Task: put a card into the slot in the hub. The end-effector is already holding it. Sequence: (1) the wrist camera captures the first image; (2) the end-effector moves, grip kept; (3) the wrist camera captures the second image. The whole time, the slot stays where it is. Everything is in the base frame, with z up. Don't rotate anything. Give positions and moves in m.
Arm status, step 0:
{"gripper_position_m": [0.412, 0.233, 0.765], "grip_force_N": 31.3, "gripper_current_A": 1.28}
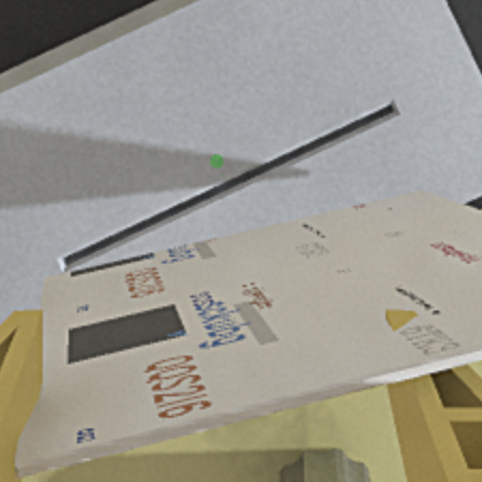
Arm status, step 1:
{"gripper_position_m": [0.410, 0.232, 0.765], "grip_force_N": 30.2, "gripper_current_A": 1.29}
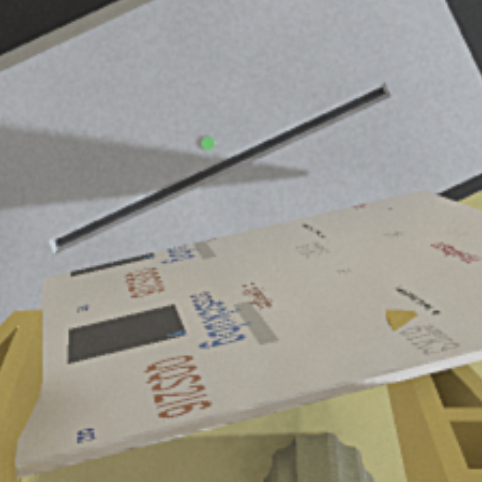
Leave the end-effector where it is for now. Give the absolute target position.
[0.410, 0.232, 0.765]

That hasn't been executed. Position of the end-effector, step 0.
[0.412, 0.233, 0.765]
